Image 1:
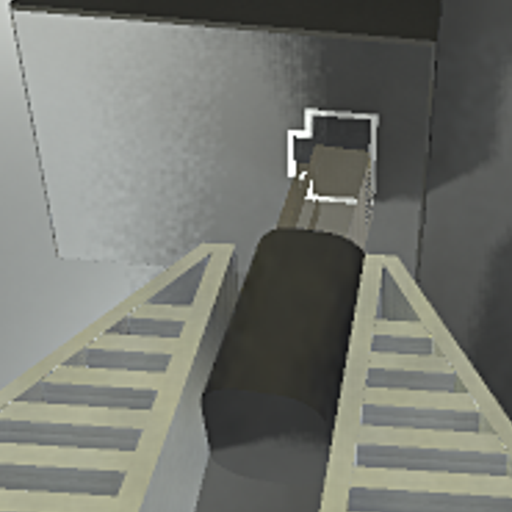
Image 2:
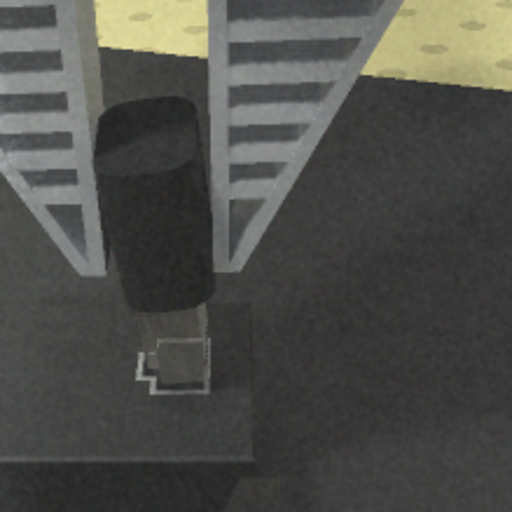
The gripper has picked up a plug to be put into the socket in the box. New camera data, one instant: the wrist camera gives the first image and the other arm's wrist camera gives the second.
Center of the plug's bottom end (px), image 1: (345, 182)
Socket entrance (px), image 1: (340, 158)
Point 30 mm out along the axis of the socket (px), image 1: (303, 331)
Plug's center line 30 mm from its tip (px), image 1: (281, 388)
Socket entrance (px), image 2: (181, 365)
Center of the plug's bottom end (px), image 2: (186, 354)
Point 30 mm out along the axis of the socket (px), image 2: (171, 175)
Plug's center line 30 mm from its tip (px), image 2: (153, 177)
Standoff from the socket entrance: 2.9 mm
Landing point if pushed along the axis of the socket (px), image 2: (187, 371)
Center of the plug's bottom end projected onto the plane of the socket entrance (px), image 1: (347, 168)
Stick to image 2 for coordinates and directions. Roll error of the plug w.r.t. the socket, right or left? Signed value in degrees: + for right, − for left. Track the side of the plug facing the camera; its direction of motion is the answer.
1
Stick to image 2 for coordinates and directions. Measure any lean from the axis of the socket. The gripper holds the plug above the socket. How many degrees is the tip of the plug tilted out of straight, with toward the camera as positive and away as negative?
-8°
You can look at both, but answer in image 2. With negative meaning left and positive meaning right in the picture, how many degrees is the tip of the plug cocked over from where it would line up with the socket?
6°
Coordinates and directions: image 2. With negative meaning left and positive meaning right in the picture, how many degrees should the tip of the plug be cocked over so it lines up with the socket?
-6°
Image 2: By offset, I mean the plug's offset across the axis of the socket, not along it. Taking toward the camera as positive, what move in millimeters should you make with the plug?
-1.5 mm
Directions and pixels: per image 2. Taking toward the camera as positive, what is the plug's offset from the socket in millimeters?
1.5 mm
